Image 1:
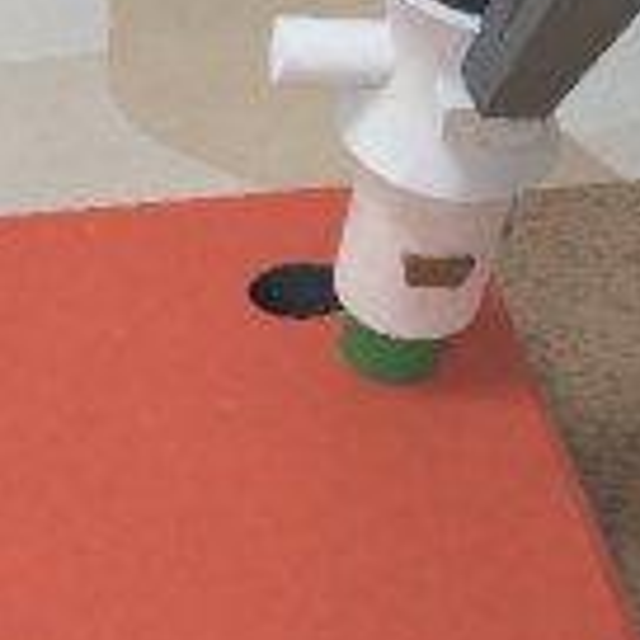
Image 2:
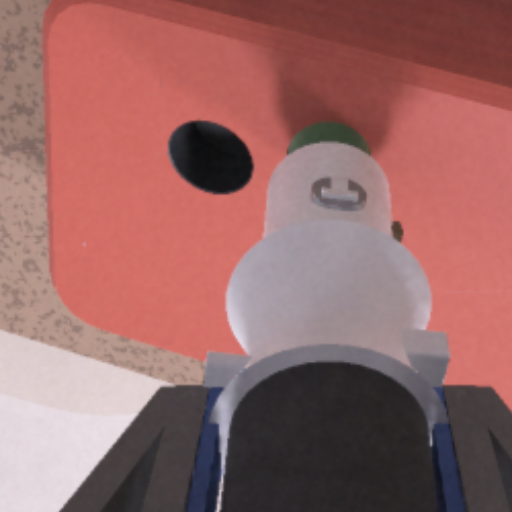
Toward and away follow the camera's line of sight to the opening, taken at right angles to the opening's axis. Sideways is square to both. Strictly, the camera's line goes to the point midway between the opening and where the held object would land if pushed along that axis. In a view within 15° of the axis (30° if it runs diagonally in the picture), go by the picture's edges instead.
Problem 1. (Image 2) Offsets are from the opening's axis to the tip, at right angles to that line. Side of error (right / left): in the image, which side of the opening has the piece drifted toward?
Right
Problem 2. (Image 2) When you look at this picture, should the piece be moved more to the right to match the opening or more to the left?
left
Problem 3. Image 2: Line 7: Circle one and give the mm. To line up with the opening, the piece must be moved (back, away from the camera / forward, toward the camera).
Back, away from the camera, 9.6 mm
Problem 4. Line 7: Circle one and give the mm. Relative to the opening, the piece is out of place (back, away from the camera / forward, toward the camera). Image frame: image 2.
Forward, toward the camera, 9.6 mm
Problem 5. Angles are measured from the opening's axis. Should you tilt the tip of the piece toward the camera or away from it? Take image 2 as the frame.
toward
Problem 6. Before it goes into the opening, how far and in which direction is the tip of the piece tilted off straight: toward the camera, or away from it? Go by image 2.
12.3° away from the camera
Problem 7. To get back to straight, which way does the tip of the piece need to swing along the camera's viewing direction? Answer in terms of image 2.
Toward the camera
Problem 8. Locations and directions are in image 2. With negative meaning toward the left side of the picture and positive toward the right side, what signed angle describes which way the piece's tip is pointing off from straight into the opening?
-11.1°
